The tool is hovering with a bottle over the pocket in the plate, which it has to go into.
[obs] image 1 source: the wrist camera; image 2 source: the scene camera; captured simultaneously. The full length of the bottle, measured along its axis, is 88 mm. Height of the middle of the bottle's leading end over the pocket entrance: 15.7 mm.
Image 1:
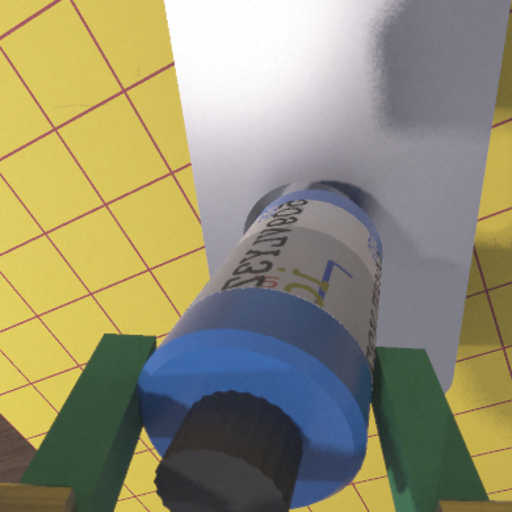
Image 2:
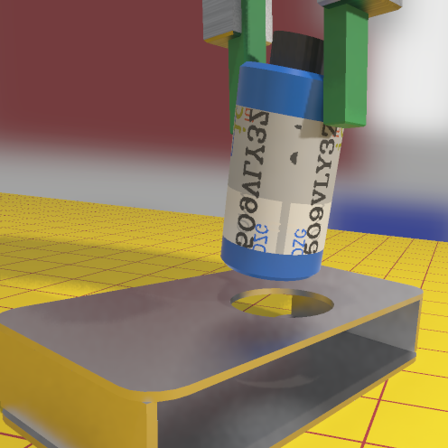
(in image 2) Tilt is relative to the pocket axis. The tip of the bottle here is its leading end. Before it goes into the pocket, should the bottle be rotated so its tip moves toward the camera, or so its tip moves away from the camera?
It should be rotated so its tip moves toward the camera.
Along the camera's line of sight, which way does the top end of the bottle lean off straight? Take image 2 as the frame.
Toward the camera
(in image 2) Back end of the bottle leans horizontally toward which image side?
Right
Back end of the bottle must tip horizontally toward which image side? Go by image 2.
Left
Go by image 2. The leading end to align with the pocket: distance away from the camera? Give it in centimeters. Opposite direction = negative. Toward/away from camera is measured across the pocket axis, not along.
0.03
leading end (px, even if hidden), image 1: [315, 252]
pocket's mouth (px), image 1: [305, 243]
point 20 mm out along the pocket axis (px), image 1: [302, 270]
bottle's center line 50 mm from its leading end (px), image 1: [278, 347]
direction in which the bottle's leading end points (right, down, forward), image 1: [0.21, -0.48, 0.85]
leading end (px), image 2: [271, 265]
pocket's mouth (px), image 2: [283, 301]
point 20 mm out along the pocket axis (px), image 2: [285, 255]
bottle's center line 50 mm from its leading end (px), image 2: [287, 143]
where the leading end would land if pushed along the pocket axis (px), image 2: [269, 301]
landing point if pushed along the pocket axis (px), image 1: [316, 232]
